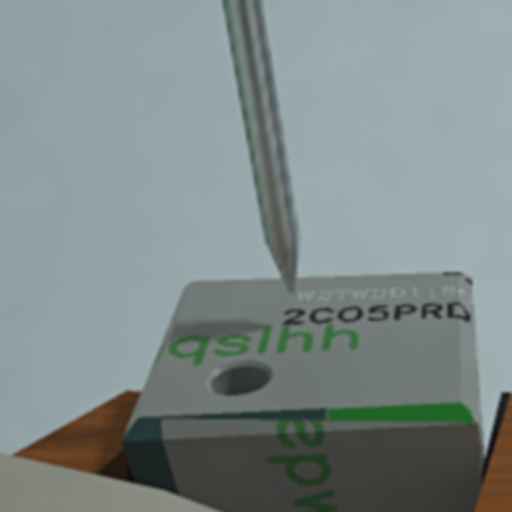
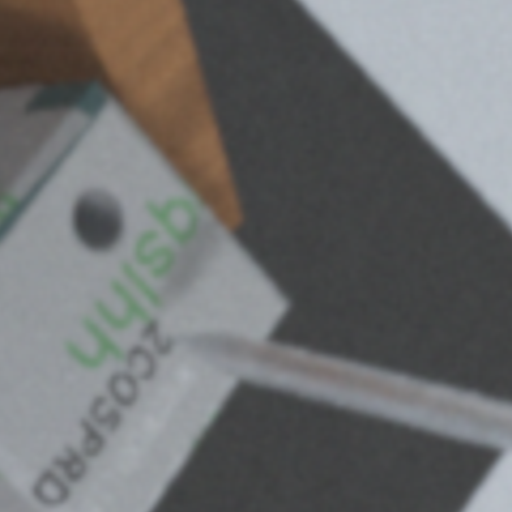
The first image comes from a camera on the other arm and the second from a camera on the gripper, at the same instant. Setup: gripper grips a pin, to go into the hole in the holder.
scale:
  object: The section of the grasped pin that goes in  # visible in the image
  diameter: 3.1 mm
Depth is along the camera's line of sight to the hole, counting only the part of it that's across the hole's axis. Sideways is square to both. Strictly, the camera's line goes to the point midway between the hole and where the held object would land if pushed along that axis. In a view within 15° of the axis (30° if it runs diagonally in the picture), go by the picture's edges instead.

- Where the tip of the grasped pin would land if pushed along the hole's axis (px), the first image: (297, 319)
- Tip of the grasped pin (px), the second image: (172, 338)
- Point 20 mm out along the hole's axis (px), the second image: (275, 214)
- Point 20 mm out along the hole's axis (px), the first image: (181, 135)
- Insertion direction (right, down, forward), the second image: [-0.71, -0.07, 0.70]
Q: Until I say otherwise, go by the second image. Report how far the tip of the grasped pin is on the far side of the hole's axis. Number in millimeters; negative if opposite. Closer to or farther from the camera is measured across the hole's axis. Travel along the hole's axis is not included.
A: 5
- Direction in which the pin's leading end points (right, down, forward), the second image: [-0.86, -0.23, 0.45]
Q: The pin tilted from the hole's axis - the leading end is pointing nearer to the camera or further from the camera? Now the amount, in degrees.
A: Nearer, 16°
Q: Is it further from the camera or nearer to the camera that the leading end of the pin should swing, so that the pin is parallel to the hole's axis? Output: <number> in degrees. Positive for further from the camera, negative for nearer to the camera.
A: 16
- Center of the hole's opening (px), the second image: (101, 218)
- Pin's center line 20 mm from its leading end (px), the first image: (249, 45)
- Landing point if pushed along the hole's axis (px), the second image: (151, 337)
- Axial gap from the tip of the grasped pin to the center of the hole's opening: 3 mm
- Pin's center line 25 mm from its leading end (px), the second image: (459, 414)
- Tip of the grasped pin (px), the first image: (292, 293)
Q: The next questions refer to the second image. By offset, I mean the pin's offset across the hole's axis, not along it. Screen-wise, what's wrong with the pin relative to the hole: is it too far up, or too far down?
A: It's too far down on the screen.
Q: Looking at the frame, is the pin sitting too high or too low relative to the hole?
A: Too low
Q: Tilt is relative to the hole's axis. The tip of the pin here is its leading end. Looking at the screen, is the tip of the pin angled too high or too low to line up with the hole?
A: Too high
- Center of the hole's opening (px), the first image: (239, 377)
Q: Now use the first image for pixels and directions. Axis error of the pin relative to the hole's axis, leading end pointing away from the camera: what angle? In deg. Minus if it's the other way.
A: -19
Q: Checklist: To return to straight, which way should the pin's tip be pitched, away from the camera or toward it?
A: The tip should be pitched 19° away from the camera.
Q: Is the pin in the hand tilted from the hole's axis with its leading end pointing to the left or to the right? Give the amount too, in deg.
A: Left, 2°
